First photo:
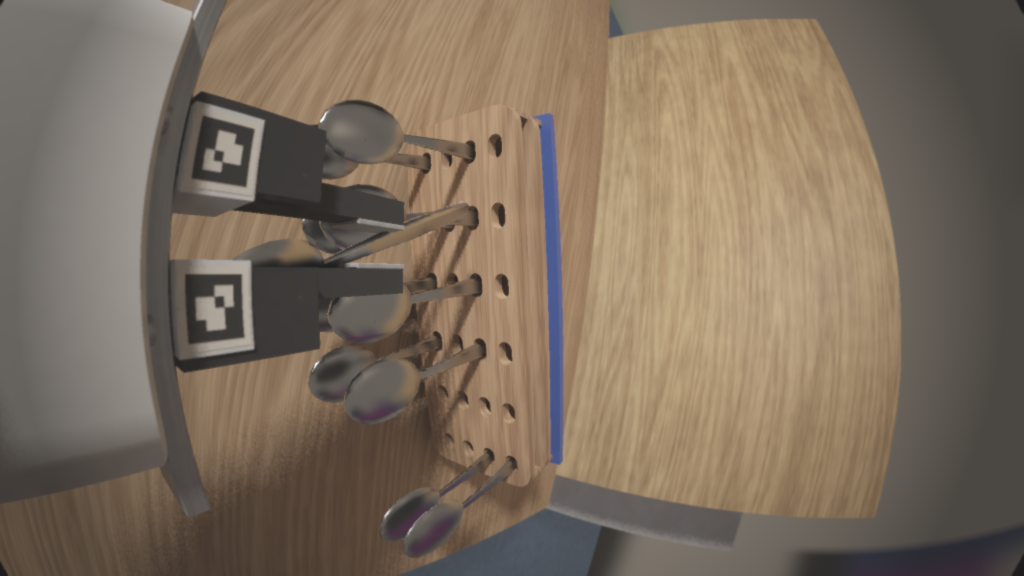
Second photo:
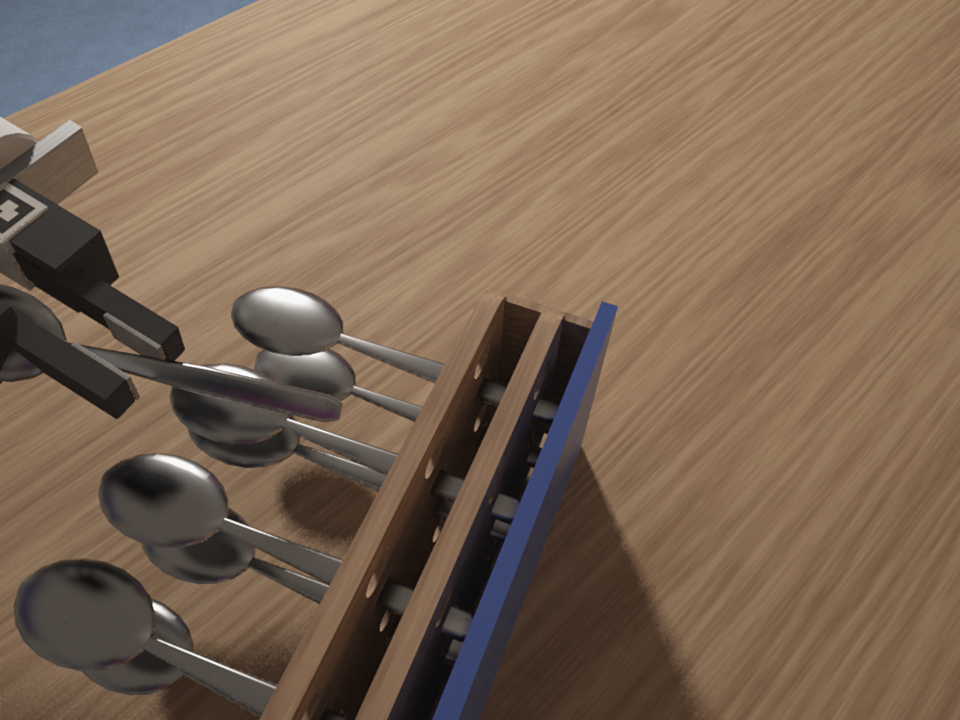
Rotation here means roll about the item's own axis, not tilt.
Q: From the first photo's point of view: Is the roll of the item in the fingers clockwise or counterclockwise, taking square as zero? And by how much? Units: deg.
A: clockwise, 31 degrees
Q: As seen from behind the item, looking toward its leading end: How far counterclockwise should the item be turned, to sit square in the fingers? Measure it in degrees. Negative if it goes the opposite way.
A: 31
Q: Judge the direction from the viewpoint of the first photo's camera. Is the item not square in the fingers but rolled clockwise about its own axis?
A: yes
